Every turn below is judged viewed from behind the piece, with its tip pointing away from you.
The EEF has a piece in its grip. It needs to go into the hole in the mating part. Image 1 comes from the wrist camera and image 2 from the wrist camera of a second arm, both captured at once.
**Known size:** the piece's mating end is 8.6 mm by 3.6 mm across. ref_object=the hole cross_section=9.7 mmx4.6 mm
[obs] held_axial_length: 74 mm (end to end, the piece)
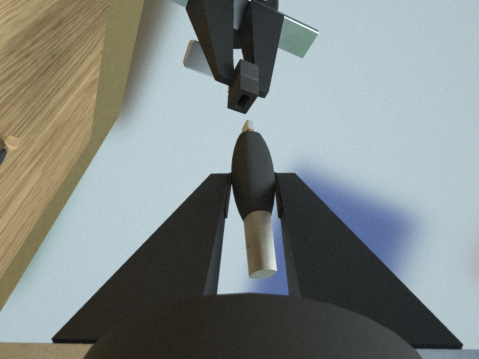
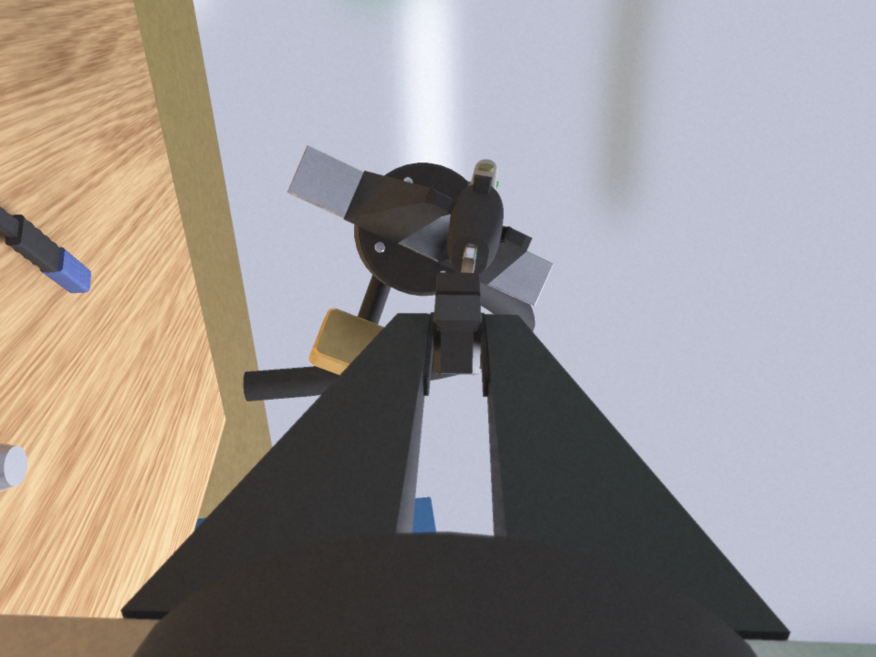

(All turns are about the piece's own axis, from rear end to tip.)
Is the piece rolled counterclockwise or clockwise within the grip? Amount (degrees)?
clockwise, 21°

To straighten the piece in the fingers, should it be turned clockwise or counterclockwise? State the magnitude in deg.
counterclockwise, 21°
